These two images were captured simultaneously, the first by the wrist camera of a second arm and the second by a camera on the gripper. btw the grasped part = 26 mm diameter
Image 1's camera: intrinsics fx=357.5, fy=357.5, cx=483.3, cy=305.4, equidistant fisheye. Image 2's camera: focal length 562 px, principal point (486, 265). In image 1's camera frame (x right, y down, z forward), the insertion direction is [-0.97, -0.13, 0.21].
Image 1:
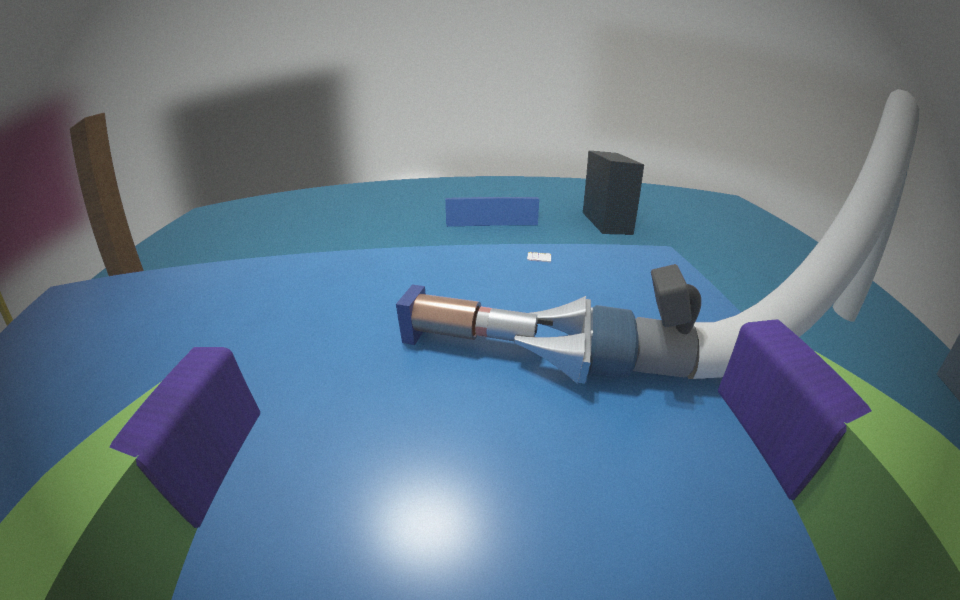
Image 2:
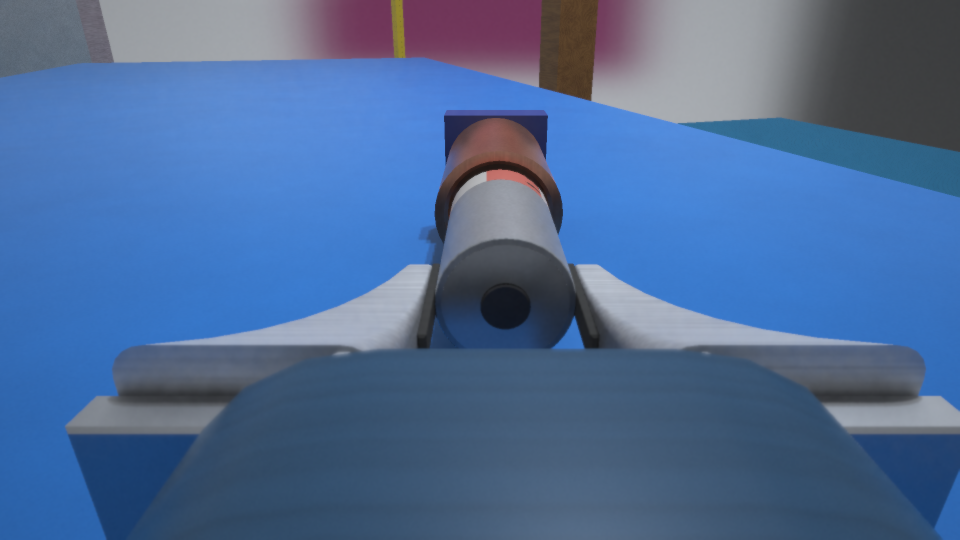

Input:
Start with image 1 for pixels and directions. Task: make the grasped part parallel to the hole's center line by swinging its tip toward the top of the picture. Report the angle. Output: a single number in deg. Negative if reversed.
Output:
0
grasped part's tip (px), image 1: (479, 321)
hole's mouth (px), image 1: (476, 320)
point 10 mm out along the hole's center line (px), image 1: (487, 322)
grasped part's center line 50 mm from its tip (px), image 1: (535, 329)
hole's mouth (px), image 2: (498, 215)
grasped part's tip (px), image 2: (499, 217)
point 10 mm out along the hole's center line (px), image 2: (499, 227)
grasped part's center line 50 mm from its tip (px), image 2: (505, 304)
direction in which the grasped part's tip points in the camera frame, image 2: [0.00, -0.40, 0.92]
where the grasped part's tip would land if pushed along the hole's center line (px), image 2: (499, 215)
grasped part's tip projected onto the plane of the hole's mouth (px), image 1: (476, 320)
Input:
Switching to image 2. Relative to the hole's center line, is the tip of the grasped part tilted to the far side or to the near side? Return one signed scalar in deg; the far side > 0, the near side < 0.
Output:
0
